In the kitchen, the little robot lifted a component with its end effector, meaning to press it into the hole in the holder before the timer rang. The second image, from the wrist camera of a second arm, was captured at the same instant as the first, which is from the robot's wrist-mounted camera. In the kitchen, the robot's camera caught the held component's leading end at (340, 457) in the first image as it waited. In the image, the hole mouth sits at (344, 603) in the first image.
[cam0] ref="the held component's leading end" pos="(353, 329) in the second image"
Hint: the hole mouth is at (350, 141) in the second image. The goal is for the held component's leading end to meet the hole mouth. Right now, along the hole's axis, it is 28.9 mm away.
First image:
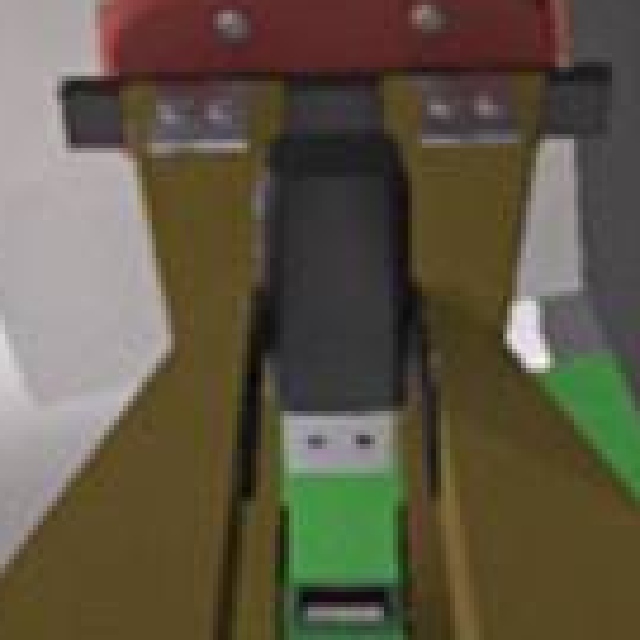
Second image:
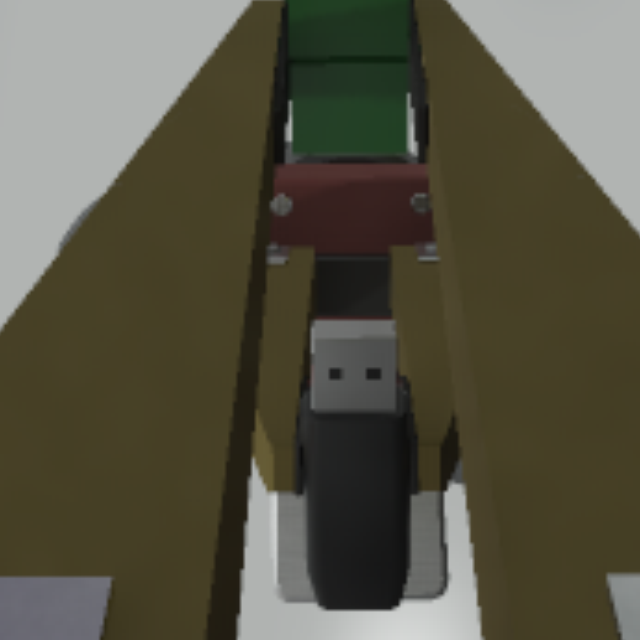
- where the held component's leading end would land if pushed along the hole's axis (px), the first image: (344, 603)
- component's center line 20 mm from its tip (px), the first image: (337, 338)

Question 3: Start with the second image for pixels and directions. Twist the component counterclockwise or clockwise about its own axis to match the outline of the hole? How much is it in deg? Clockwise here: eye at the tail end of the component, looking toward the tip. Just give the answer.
0 deg
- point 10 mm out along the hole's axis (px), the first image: (343, 556)

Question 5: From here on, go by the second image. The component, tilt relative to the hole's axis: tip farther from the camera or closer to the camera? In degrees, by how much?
0 deg
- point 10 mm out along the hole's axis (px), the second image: (351, 208)
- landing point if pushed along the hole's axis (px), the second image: (350, 141)
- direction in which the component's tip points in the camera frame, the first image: [0.06, 0.75, 0.65]

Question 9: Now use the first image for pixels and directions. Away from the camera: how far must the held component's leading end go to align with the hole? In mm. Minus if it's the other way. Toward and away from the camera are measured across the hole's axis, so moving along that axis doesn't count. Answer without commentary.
0.0
